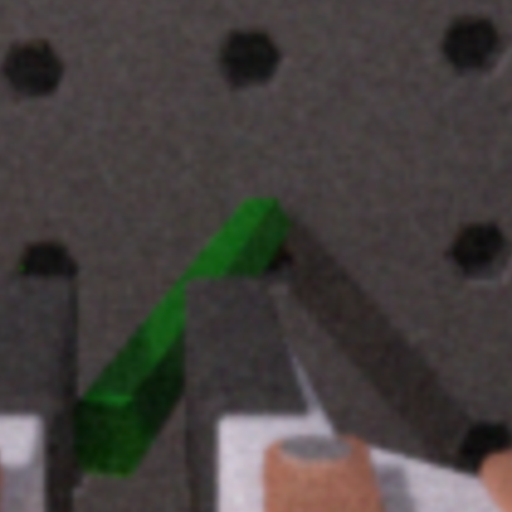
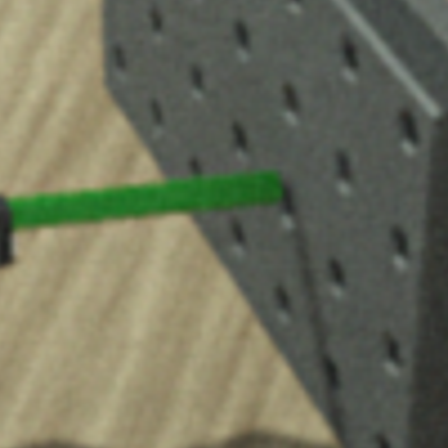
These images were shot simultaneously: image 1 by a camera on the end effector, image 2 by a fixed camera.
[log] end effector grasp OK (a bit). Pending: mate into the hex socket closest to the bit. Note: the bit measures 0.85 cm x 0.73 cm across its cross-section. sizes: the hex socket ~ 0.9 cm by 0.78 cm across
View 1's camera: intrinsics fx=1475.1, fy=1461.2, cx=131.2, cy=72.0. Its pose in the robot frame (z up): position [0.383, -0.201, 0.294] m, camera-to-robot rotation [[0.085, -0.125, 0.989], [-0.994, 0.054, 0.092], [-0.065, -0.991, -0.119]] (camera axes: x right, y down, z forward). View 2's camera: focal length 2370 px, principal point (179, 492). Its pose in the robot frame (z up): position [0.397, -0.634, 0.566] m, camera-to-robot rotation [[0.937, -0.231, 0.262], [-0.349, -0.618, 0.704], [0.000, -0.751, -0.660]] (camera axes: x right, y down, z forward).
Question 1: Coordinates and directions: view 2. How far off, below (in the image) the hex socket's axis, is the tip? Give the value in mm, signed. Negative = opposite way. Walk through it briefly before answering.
Tip at (279, 186), hex socket at (286, 206)
Gap along the axis ≈ 2.0 mm
Pushed straight in, it lands at (287, 185)
Its miss has a component of 21.1 px toward the top of the picture
Scale that way ≈ 4.2 px/mm
Offset = 21.1 / 4.2 = 5.0 mm
Answer: -5.0
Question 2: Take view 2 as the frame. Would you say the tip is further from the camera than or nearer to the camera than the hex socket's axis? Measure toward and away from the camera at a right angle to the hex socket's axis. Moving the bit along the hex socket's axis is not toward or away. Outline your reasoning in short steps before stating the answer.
View 2: tip at (279, 186), hex socket at (286, 206)
View 1: tip at (262, 222), hex socket at (263, 263)
Let g be the gap along the axis, d the offset away from view 2's camera, and s the offset downward in view 2
s ≈ -5.0 mm
In view 2 it looks 0.6 mm out along the axis: 0.94 g + 0.33 d = 0.6
In view 1 it looks 0.0 mm across the axis (right is positive): -0.78 d + 0.63 s = 0.0
Solving: g = 2.1 mm, d = -4.0 mm
Answer: Nearer
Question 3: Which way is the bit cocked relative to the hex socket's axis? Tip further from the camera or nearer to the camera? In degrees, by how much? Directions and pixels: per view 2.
7° nearer
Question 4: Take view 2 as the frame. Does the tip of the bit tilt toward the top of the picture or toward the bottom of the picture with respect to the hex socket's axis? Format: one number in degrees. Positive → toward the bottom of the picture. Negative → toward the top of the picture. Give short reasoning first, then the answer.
Tip at (279, 186)
50 mm back along its center line: (72, 208)
If it were straight, that would be at (81, 228)
The difference has a component of 22.3 px toward the top of the picture
At about 4.3 px/mm, that's 22.3 / 4.3 = 5.2 mm
Its back end leans asin(5.2 / 50) = 6° that way, so its tip points toward the bottom of the picture
Answer: 6
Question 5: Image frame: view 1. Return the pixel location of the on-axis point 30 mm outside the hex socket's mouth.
(263, 325)
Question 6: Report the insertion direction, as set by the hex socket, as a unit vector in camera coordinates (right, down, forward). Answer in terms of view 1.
[0.09, -0.12, 0.99]
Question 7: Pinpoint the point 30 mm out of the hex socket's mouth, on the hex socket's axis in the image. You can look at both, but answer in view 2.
(169, 231)
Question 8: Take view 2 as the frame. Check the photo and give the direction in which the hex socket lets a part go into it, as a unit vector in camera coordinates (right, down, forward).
[0.94, -0.23, 0.26]
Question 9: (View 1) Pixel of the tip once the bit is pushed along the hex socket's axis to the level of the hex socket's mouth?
(262, 219)
